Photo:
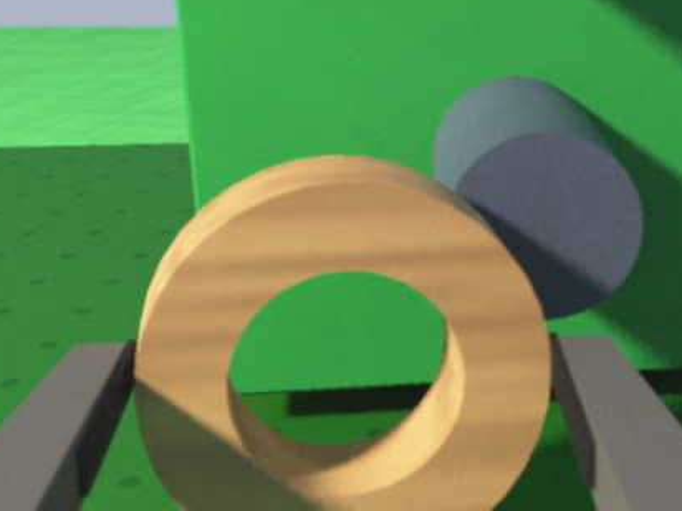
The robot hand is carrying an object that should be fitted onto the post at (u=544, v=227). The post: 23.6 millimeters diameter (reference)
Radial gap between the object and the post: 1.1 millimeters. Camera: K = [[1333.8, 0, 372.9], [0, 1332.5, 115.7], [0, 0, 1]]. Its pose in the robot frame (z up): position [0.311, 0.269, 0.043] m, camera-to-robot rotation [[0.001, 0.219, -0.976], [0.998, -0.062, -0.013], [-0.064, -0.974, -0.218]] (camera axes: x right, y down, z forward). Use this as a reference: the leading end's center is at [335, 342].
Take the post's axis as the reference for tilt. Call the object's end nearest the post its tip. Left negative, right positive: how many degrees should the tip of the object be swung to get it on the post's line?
7°
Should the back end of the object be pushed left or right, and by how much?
Left, 7°
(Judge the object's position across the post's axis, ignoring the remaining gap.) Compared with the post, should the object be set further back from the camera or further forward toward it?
Further forward
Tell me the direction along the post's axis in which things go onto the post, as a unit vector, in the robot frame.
[-1.00, 0.00, 0.00]
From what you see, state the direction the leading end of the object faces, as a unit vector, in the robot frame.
[-0.99, -0.13, -0.01]
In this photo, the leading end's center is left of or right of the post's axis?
Left
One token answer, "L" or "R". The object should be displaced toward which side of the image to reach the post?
R
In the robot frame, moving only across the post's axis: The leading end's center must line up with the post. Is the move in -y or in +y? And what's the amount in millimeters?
+y, 25.6 mm
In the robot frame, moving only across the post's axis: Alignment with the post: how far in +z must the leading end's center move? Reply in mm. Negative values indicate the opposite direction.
+10.6
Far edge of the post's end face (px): [555, 319]
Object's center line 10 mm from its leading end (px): [344, 376]
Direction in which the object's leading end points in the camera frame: [-0.12, -0.20, 0.97]
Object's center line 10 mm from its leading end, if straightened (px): [333, 377]
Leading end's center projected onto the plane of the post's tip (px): [336, 323]
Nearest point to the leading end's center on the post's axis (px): [550, 243]
